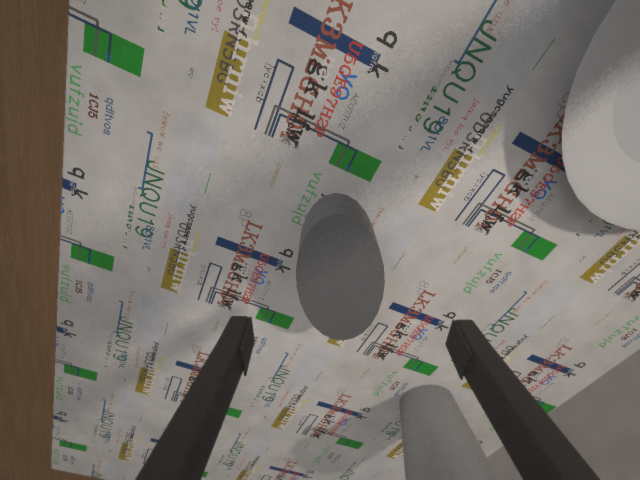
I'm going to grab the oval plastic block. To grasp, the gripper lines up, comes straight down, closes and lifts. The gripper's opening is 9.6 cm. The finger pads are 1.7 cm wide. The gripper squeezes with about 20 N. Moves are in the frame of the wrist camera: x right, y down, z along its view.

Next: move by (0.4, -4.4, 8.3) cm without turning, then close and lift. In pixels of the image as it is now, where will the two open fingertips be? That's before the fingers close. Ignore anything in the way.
(281, 240) and (407, 241)

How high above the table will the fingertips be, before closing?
2.5 cm

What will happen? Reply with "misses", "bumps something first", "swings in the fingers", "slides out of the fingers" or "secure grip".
secure grip

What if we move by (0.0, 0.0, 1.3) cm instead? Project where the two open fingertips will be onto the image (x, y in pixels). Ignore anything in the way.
(258, 322) and (438, 324)

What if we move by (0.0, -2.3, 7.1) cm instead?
(274, 268) and (407, 271)

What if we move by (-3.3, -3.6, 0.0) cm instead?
(185, 255) and (380, 258)

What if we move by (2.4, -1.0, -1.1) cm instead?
(300, 313) and (510, 316)
